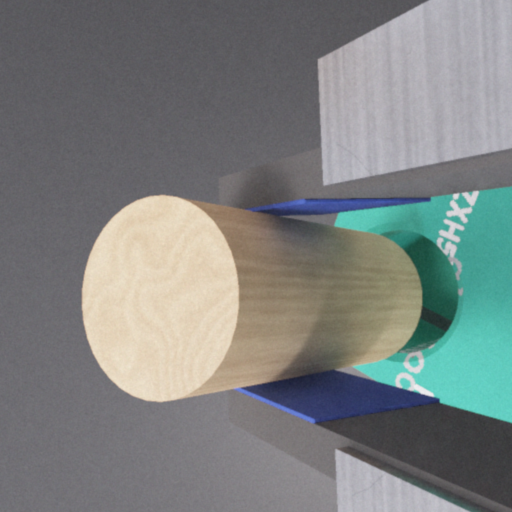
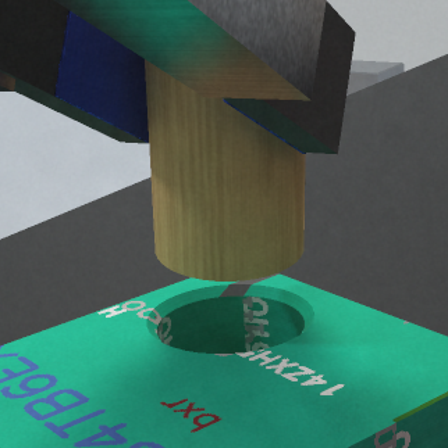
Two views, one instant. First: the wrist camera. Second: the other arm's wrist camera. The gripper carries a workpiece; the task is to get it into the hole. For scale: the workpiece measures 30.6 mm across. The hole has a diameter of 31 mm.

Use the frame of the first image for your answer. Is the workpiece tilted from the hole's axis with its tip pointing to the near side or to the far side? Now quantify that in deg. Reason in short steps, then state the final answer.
If it were straight, the workpiece would be seen about 30° from end-on
It's seen about 25° from end-on
Its rear end leans 30 - 25 = 5° to the near side, so its tip points to the far side
So: 5° to the far side
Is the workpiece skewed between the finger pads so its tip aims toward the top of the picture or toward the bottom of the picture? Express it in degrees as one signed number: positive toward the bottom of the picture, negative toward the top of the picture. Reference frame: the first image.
+5
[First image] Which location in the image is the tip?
(359, 297)
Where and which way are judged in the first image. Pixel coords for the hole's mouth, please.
(396, 292)
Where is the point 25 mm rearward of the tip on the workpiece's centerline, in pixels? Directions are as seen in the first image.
(307, 297)
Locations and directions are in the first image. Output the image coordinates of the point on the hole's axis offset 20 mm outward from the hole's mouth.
(356, 299)
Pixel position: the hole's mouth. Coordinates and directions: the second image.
(229, 316)
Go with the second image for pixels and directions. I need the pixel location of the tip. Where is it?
(229, 246)
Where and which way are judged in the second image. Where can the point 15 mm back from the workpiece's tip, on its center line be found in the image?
(227, 179)
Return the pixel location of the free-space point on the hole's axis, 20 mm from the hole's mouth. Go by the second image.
(223, 226)
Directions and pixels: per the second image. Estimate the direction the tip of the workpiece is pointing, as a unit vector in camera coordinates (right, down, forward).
[0.05, 0.89, 0.44]
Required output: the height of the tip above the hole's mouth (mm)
15.0
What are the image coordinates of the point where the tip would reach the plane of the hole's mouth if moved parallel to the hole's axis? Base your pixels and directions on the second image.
(233, 313)
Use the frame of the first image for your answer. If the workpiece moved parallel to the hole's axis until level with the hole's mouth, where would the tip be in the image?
(389, 292)
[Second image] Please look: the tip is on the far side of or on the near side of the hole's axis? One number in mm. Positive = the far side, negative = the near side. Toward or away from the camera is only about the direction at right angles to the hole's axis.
+1.7
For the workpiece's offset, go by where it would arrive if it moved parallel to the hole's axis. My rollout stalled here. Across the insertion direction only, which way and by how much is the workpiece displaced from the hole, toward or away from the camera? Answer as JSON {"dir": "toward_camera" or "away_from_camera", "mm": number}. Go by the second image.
{"dir": "away_from_camera", "mm": 1.7}
